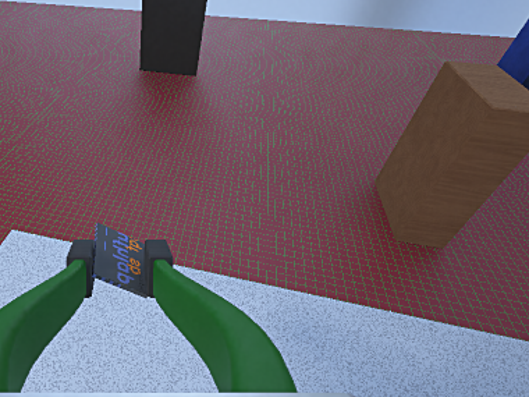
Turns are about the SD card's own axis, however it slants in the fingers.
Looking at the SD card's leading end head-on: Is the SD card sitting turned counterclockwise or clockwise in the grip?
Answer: Counterclockwise
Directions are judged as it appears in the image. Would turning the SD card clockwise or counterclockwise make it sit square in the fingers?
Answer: Counterclockwise
